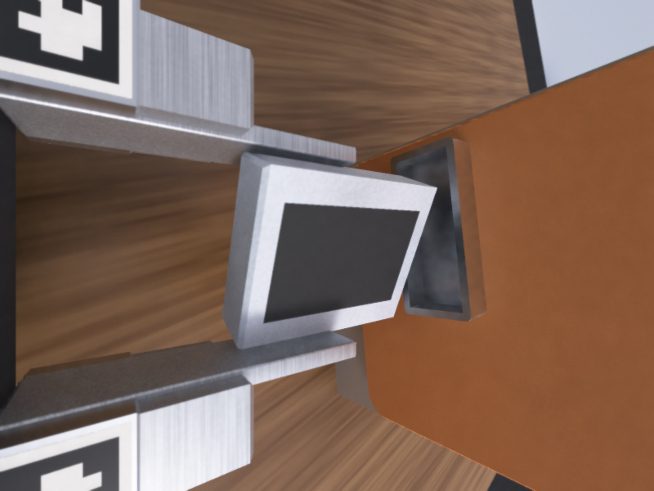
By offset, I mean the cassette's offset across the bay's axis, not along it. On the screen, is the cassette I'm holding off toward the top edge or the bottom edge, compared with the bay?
bottom
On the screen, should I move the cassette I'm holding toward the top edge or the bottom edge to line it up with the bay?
top
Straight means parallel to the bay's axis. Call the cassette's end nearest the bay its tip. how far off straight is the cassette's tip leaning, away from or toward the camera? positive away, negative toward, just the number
-3°
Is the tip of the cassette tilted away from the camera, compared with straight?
No
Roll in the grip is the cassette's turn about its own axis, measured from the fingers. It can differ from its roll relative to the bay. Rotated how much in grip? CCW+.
-23°
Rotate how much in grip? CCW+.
+23°
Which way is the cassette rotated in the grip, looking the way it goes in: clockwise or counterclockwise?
clockwise
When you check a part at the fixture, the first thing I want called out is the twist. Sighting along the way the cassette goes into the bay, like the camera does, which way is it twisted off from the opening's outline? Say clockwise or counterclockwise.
clockwise
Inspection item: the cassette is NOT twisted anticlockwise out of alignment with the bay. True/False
True
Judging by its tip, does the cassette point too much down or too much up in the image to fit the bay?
down
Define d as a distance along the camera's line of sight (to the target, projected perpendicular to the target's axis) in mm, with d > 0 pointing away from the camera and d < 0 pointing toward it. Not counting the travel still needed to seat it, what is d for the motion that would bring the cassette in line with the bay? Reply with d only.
-10
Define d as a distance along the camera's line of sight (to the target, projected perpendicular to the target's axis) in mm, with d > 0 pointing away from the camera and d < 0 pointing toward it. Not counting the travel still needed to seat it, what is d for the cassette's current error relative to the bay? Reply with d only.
10
